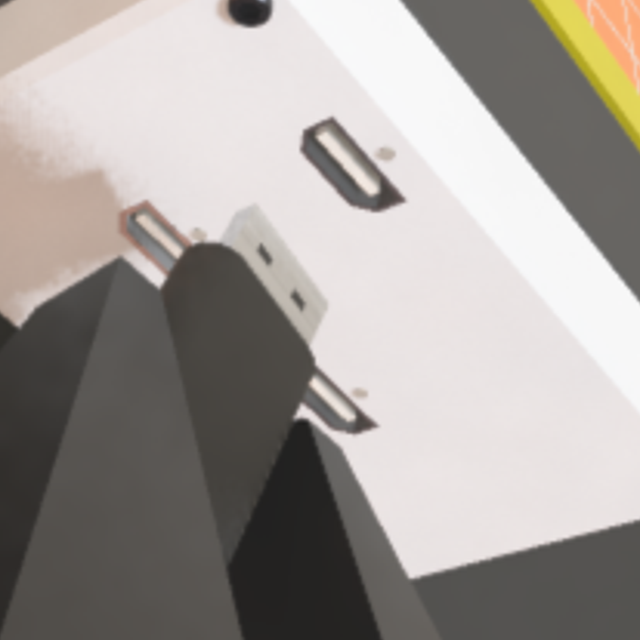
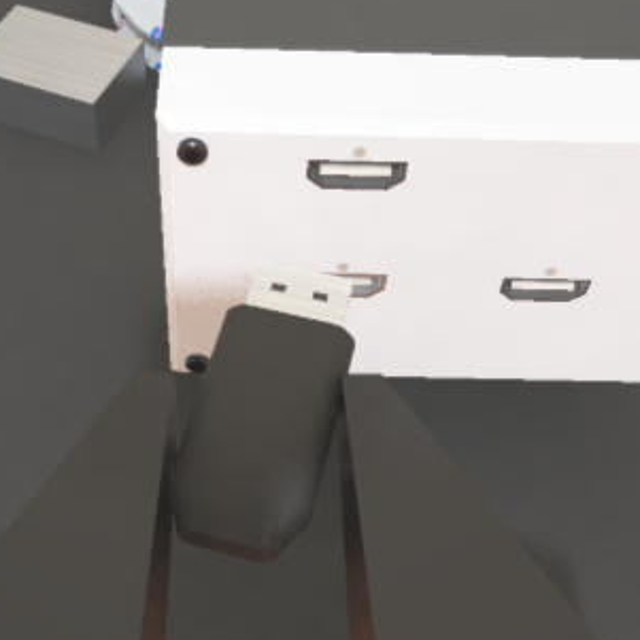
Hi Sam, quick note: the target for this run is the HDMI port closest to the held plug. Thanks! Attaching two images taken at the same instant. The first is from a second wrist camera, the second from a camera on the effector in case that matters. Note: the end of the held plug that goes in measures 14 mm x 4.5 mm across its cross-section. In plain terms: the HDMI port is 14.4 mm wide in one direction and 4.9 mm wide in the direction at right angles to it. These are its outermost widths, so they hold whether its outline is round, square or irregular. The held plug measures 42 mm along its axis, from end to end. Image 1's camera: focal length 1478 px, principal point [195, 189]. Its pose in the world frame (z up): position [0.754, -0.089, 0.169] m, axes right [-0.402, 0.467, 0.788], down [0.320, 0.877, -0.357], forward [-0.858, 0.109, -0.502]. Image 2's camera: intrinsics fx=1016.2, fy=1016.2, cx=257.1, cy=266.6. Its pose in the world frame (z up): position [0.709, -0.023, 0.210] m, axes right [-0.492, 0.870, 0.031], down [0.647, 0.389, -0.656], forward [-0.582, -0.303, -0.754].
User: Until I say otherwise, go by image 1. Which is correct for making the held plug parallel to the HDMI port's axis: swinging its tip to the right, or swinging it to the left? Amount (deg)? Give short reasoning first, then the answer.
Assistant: Tip at [277, 259]
20 mm back along its center line: [211, 383]
If it were straight, that would be at [260, 413]
The difference has a component of 50.3 px to the left
At about 10.49 px/mm, that's 50.3 / 10.49 = 4.8 mm
Its rear end leans asin(4.8 / 20) = 14° that way, so its tip points to the right
Final answer: 14° left
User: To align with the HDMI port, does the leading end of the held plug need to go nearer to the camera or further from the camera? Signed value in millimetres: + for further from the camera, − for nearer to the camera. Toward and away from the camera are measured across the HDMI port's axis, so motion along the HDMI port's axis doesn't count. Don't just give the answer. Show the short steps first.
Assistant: Image 1: tip at [277, 259], HDMI port at [348, 169]
Image 2: tip at [306, 277], HDMI port at [356, 175]
Let g be the gap along the axis, d the offset away from image 1's camera, and s the offset to the right in image 1
s ≈ -6.8 mm
In image 1 it looks 10.0 mm out along the axis: 0.7 g + 0.71 d + 0.02 s = 10.0
In image 2 it looks -8.6 mm across the axis (right is positive): 0.68 d + 0.73 s = -8.6
Solving: g = 19.9 mm, d = -5.3 mm
Final answer: 5.3
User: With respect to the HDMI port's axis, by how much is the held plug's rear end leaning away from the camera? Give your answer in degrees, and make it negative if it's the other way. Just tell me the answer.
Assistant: -8
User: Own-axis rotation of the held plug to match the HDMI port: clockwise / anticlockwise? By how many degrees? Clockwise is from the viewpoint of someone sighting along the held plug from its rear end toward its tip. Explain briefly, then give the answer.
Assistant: Across its tip, its midline runs from [240, 208] to [313, 308]
Matched to the HDMI port, that would run from [242, 207] to [311, 308]
So it's rolled about 2° anticlockwise
Final answer: 2° clockwise
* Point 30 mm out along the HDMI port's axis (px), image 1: [333, 373]
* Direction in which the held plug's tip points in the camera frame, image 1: [0.35, -0.56, 0.75]
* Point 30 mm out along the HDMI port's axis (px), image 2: [368, 324]
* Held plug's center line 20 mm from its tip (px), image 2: [271, 393]
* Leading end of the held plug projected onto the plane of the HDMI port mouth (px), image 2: [302, 183]
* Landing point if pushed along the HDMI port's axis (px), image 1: [292, 131]
